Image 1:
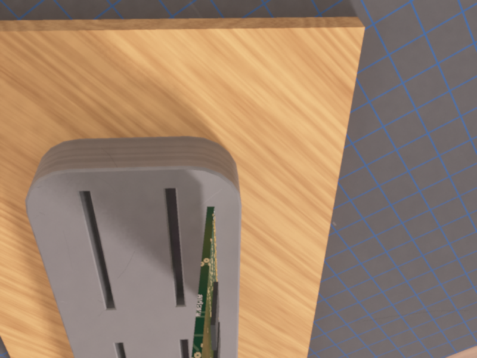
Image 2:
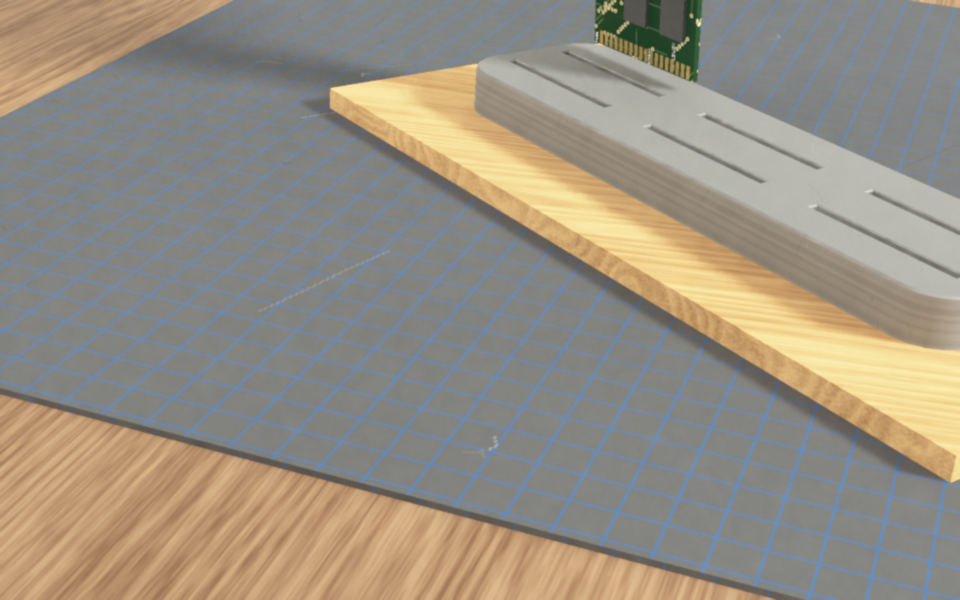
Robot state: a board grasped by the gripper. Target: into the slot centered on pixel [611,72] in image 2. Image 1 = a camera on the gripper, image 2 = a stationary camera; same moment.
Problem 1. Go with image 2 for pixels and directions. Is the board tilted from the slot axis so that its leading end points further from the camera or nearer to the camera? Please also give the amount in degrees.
Further, 3°
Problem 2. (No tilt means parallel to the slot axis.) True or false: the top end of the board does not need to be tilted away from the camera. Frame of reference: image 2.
False
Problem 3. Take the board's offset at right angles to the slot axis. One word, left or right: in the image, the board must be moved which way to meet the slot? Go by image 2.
left
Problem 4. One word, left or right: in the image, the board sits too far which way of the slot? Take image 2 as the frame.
right
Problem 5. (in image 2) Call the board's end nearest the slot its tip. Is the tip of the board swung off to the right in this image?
Yes.
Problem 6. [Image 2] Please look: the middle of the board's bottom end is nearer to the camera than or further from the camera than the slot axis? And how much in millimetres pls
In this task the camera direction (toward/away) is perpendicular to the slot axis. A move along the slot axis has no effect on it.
Further, 4.1 mm
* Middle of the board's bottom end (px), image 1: (213, 267)
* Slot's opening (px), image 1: (175, 253)
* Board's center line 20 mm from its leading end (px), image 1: (207, 341)
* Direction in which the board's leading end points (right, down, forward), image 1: [0.02, -0.62, 0.79]
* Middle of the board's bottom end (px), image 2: (644, 61)
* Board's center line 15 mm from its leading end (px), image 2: (646, 6)
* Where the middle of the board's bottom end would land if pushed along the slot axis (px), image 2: (643, 71)
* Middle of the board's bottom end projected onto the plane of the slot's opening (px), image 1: (213, 259)
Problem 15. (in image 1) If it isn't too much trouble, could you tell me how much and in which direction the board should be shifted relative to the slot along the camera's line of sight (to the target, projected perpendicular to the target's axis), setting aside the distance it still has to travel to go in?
2.1 mm toward the camera
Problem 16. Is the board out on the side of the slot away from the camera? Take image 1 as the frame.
Yes
